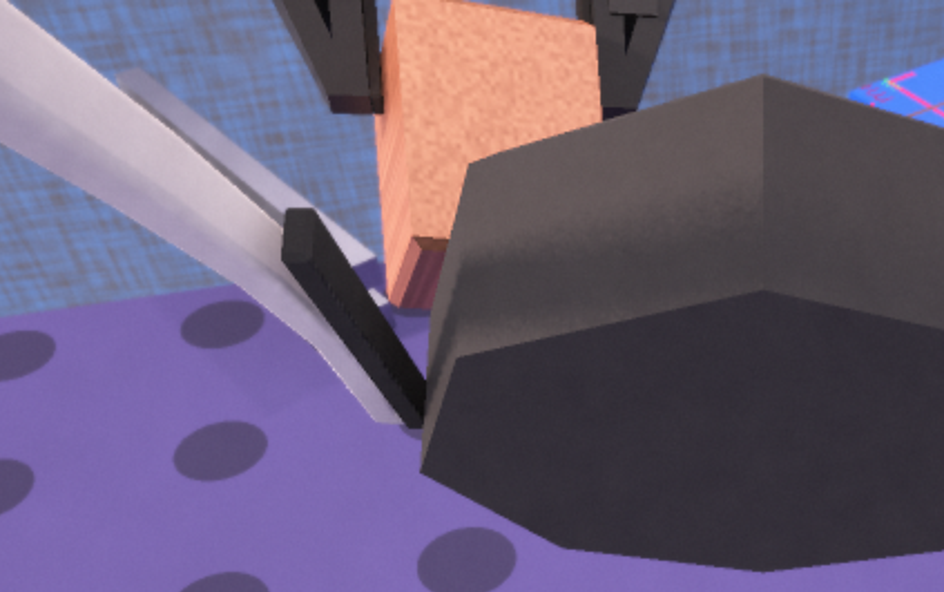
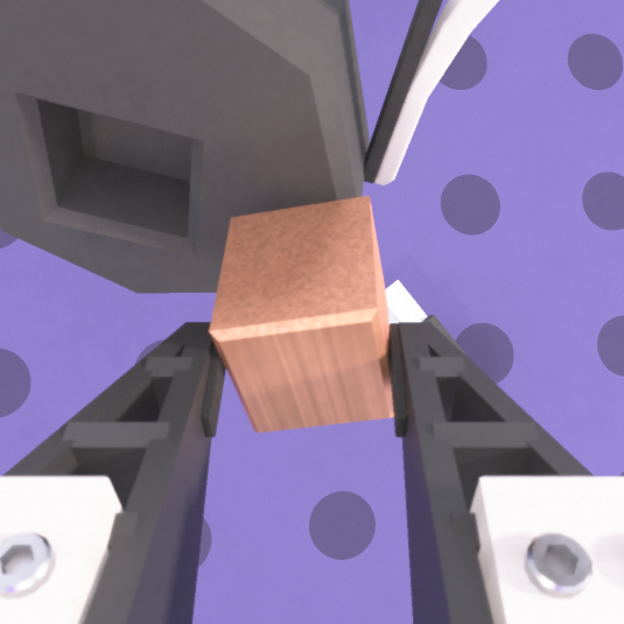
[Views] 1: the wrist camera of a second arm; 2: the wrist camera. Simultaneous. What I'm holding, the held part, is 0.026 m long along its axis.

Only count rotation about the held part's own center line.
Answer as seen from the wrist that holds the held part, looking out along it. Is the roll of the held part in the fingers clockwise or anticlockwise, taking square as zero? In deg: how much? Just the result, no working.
11° anticlockwise
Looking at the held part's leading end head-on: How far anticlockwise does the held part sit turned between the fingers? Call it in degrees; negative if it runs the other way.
-11
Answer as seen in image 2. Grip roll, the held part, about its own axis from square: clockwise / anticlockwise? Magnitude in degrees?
11° anticlockwise
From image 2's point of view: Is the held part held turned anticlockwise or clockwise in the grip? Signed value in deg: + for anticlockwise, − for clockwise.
11
